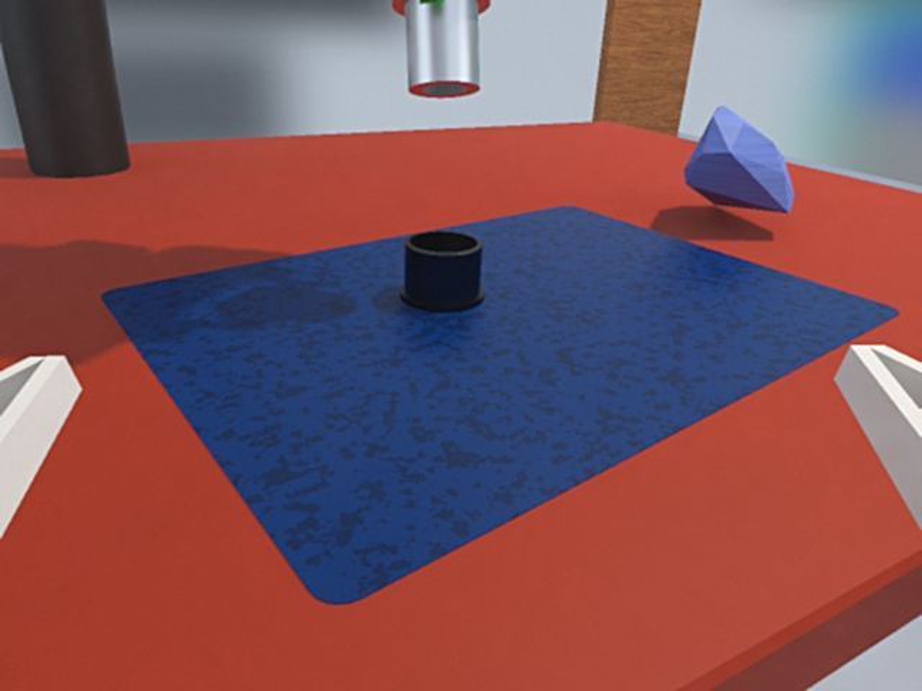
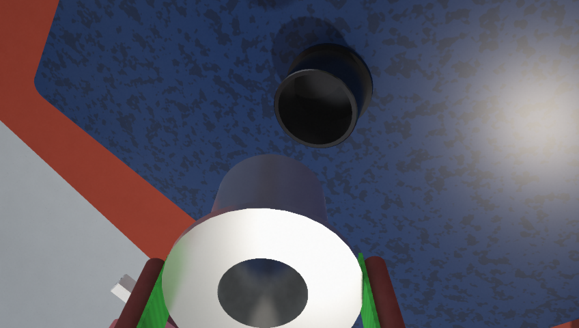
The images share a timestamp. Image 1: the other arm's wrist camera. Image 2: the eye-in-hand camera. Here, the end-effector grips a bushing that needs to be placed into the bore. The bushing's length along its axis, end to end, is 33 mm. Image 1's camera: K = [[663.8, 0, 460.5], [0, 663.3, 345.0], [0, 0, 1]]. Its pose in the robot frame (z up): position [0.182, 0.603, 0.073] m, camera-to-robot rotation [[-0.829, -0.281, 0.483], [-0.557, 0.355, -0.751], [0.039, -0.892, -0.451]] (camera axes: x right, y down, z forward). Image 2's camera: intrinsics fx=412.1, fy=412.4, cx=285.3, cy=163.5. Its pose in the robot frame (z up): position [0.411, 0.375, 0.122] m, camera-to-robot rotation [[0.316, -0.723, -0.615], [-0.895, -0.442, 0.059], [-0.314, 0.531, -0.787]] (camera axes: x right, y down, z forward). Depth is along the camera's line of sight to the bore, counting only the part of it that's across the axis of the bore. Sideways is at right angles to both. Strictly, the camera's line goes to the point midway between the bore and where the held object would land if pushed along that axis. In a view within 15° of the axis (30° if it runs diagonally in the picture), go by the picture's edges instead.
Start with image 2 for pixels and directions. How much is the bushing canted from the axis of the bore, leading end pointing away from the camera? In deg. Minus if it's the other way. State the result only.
+15
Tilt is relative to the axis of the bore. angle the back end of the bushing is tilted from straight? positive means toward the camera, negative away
+15°
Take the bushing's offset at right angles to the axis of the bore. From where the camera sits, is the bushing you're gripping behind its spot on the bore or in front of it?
In front
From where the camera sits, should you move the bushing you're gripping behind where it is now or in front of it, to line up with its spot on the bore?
Behind
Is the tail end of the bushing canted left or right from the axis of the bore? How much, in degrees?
12° right
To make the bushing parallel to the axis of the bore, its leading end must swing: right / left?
Right
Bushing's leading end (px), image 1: [444, 89]
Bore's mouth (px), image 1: [443, 241]
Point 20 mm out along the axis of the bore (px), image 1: [445, 194]
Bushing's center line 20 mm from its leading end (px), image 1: [442, 35]
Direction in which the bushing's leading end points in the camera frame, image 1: [0.03, 0.99, 0.14]
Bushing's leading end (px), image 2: [271, 203]
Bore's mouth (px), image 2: [314, 111]
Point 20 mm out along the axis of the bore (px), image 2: [298, 136]
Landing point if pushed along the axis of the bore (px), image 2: [325, 106]
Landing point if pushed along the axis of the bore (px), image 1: [440, 237]
